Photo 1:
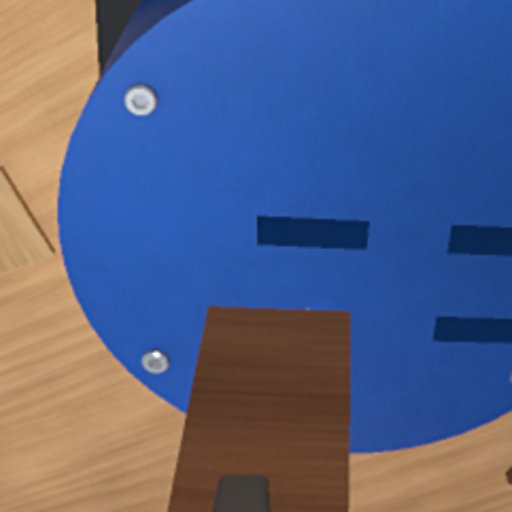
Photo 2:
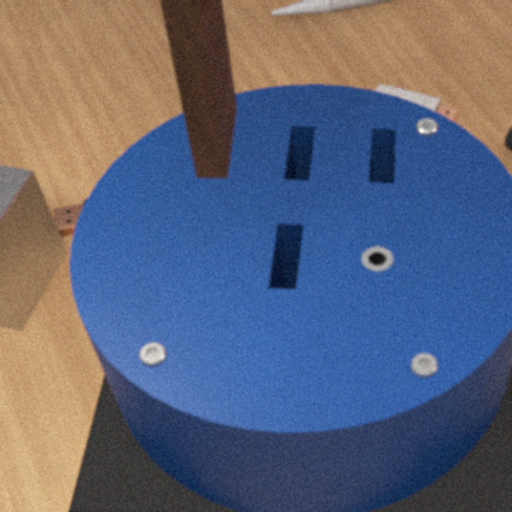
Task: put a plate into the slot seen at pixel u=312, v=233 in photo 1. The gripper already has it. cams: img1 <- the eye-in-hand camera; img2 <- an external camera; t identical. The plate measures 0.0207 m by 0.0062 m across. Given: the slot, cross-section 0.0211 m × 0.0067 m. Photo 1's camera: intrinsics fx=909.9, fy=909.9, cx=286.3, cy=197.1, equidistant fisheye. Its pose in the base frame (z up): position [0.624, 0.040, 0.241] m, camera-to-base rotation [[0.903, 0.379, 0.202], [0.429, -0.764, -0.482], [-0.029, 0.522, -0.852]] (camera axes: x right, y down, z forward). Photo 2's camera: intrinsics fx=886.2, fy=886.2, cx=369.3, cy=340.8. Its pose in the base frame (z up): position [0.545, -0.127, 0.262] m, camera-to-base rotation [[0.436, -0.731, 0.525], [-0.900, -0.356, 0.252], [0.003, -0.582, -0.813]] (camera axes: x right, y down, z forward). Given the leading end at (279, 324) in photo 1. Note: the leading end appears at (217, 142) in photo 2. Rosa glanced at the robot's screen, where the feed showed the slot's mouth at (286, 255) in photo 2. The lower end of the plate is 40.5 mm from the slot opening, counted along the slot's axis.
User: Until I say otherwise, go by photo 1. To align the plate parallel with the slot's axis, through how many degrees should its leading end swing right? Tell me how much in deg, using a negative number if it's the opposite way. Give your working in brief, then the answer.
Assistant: Leading end at (279, 324)
20 mm back along its center line: (269, 422)
If it were straight, that would be at (273, 421)
The difference has a component of 4.6 px left
At about 7.72 px/mm, that's 4.6 / 7.72 = 0.6 mm
Its back end leans asin(0.6 / 20) = 2° that way, so its leading end points right
So: -2

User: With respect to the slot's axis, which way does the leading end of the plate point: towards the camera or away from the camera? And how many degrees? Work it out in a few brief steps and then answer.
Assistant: Leading end at (279, 324)
20 mm back along its center line: (269, 422)
If it were straight, that would be at (273, 421)
The difference has a component of 1.4 px away from the camera
At about 5.34 px/mm, that's 1.4 / 5.34 = 0.3 mm
Its back end leans asin(0.3 / 20) = 1° that way, so its leading end points towards the camera
So: 1° towards

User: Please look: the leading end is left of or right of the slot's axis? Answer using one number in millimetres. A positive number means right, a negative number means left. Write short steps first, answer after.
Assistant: Leading end at (279, 324), slot at (312, 233)
Gap along the axis ≈ 40.5 mm
Pushed straight in, it lands at (287, 183)
Its miss has a component of 27.0 px left
Scale that way ≈ 5.36 px/mm
Offset = 27.0 / 5.36 = 5.0 mm
So: -5.0

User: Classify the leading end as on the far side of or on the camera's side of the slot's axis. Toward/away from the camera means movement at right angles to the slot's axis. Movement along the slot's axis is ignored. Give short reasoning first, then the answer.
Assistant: Photo 1: leading end at (279, 324), slot at (312, 233)
Photo 2: leading end at (217, 142), slot at (286, 255)
Let g be the gap along the axis, d the offset away from photo 1's camera, and s the offset to the right in photo 1
s ≈ -5.0 mm
In photo 1 it looks 13.4 mm out along the axis: 0.56 g + 0.83 d + 0.02 s = 13.4
In photo 2 it looks 24.4 mm out along the axis: 0.66 g - 0.12 d + 0.74 s = 24.4
Solving: g = 40.6 mm, d = -11.1 mm
So: Camera's side

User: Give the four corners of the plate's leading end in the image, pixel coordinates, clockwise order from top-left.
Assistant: (208, 305), (350, 310), (349, 342), (210, 337)

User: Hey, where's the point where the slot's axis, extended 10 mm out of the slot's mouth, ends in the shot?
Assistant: (312, 263)

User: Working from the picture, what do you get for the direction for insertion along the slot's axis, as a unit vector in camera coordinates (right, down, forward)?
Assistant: [0.03, -0.52, 0.85]

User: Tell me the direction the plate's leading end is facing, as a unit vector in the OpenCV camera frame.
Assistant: [0.06, -0.53, 0.84]

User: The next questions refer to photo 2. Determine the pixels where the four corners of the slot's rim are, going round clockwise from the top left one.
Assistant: (277, 223), (303, 224), (296, 289), (268, 288)

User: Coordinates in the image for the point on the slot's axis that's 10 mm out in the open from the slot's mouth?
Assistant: (283, 227)

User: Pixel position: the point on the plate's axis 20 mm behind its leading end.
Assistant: (204, 62)

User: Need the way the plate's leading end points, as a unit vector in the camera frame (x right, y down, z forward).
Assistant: [-0.02, 0.56, 0.83]

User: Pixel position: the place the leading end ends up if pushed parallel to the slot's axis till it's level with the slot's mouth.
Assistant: (240, 270)
